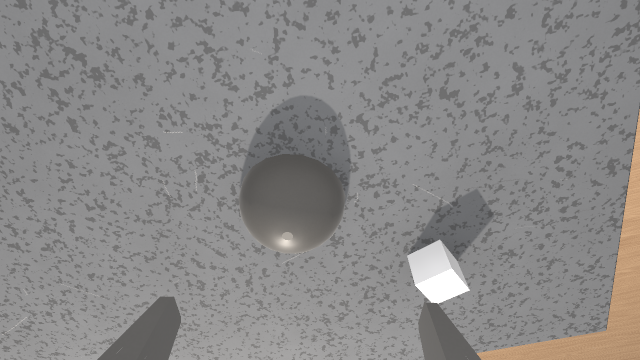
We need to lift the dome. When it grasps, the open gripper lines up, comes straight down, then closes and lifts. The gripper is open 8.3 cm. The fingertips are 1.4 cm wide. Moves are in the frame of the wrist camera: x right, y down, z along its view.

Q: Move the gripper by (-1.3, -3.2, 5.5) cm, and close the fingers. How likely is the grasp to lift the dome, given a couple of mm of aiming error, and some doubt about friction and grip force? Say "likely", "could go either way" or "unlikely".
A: unlikely

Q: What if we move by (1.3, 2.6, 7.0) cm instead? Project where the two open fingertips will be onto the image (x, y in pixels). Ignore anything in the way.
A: (256, 306) and (407, 310)
